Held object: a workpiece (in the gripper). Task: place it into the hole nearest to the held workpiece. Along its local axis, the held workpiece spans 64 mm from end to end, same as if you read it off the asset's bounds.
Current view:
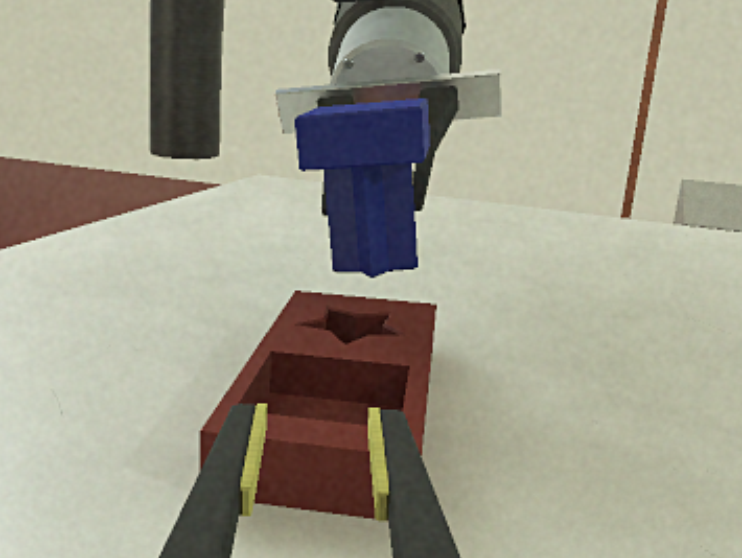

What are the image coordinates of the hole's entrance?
(353, 323)
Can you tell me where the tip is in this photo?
(376, 267)
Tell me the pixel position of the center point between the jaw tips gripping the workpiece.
(371, 210)
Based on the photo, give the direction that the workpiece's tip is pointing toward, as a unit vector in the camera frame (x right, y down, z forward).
[0.09, 0.95, 0.29]
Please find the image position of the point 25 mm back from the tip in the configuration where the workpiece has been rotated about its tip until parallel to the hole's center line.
(381, 206)
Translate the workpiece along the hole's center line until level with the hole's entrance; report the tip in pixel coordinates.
(373, 315)
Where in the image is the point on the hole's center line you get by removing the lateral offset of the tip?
(356, 274)
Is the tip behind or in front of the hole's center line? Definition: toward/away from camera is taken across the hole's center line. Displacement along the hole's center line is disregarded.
behind
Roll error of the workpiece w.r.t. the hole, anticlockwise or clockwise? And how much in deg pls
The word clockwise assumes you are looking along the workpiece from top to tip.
0 degrees
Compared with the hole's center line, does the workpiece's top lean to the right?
no
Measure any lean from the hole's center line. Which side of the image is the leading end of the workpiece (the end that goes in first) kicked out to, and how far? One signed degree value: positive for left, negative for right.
-8°
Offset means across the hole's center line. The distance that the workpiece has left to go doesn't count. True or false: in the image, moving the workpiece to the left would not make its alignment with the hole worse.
True
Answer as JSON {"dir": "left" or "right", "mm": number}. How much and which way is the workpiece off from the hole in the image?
{"dir": "right", "mm": 7.8}
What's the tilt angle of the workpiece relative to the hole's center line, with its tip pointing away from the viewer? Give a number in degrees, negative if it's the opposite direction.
-1
